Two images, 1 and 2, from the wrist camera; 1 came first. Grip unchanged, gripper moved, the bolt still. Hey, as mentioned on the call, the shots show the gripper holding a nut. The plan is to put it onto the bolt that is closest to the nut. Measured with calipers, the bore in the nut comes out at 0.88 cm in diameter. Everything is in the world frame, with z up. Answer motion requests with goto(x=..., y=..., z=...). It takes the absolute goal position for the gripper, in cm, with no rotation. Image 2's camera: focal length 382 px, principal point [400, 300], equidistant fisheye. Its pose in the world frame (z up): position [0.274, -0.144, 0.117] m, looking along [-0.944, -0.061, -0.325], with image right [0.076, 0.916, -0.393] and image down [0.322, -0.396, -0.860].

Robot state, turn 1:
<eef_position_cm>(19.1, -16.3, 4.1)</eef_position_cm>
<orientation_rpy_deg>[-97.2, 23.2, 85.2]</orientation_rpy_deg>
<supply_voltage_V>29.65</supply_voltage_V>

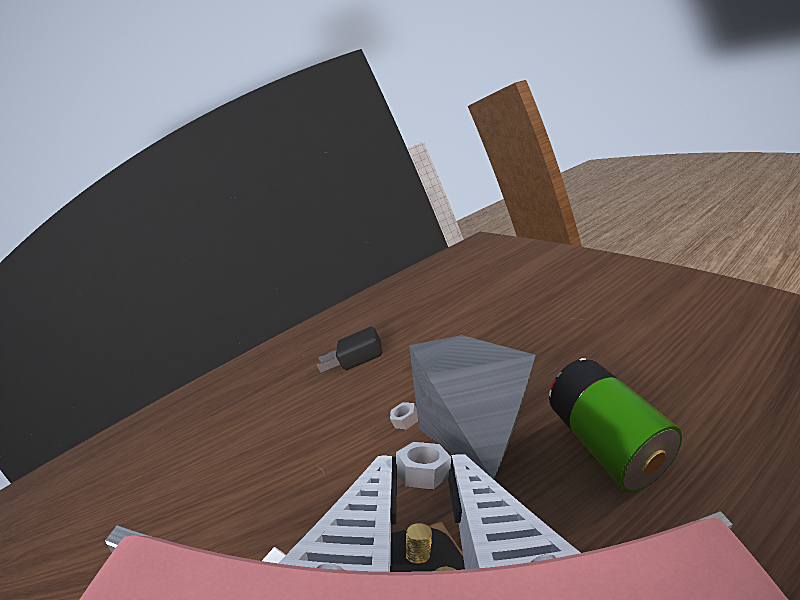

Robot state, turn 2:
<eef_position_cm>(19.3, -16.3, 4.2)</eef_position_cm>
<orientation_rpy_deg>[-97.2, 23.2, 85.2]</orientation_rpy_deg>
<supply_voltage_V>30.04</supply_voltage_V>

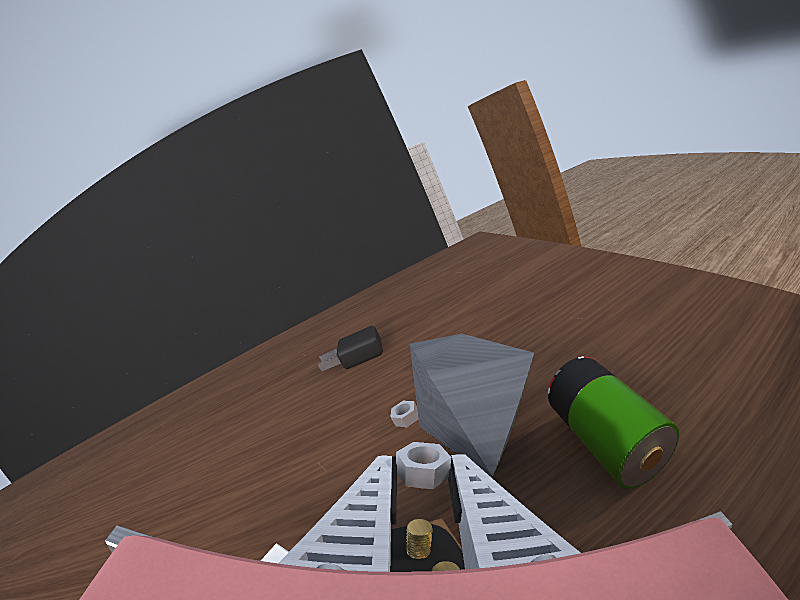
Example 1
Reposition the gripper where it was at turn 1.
goto(x=19.1, y=-16.3, z=4.1)
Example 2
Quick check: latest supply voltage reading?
30.04 V
